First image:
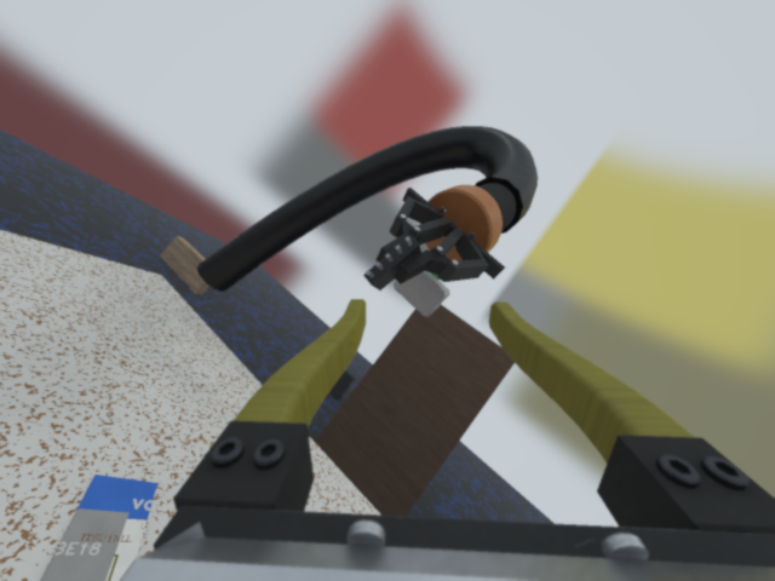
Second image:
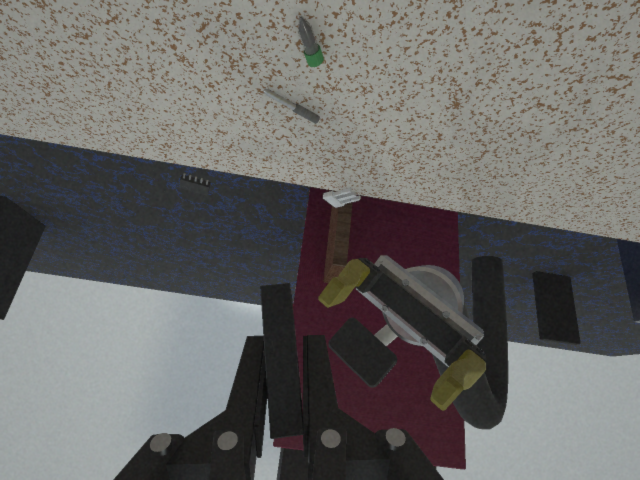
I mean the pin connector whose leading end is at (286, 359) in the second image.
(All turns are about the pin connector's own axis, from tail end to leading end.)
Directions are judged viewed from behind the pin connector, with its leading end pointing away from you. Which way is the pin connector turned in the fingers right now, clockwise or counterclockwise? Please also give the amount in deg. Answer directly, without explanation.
counterclockwise, 6 degrees

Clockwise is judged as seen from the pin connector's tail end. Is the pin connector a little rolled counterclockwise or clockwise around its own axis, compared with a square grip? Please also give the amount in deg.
counterclockwise, 6 degrees
